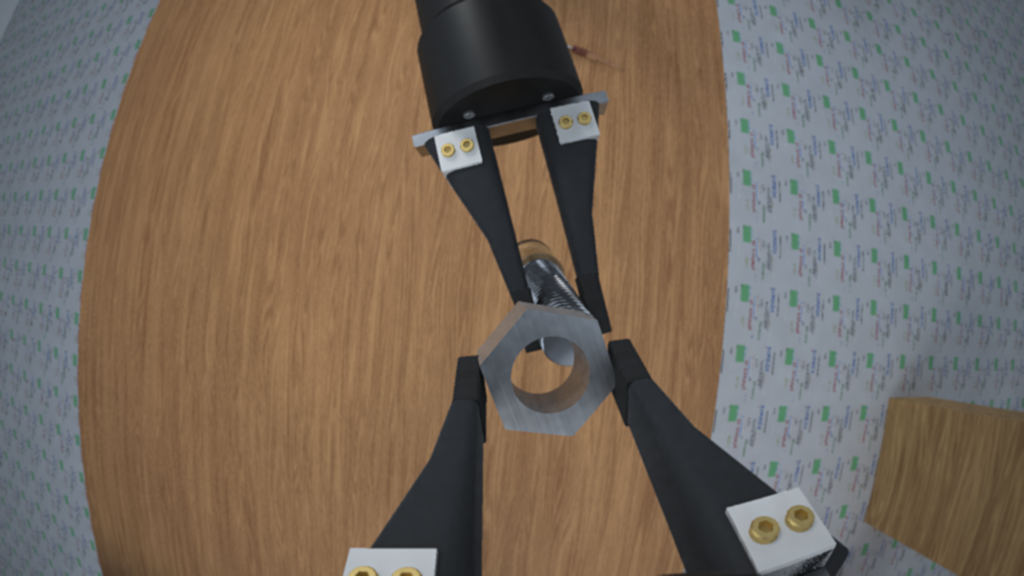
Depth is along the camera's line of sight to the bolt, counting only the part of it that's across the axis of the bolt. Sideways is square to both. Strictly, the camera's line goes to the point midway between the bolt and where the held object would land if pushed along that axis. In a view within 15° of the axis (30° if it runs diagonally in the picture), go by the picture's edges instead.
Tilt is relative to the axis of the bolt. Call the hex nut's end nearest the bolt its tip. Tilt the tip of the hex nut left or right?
Right
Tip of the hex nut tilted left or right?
Left
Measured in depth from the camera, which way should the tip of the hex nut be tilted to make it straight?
Toward the camera
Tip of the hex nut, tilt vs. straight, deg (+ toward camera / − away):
-10.3°
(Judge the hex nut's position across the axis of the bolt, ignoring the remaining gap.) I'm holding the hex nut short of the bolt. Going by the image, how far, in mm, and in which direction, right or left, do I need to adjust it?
13.5 mm, right
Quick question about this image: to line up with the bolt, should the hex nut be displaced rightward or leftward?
It should be displaced rightward.
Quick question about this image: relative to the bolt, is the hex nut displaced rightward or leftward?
It's displaced leftward.
